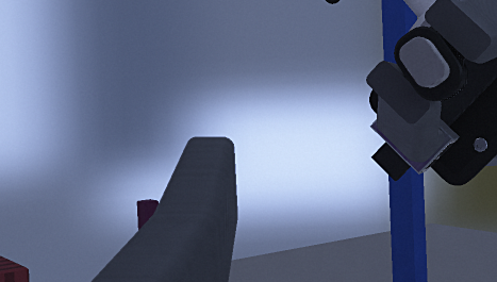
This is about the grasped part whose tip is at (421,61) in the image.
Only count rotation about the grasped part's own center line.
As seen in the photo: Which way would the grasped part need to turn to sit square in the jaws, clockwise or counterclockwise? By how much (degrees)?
Counterclockwise, 11°

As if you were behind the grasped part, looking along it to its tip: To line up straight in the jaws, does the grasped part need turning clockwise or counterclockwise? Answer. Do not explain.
Clockwise

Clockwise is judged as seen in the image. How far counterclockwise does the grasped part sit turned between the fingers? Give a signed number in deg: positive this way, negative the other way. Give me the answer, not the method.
-11

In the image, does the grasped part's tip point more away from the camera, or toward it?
Toward

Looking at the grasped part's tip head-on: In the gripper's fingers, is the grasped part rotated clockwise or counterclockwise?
Clockwise
